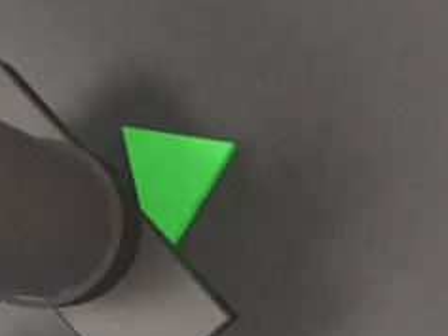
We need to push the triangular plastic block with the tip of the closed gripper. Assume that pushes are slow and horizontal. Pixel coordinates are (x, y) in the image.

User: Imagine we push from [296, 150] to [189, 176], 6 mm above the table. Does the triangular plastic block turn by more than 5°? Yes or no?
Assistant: Yes
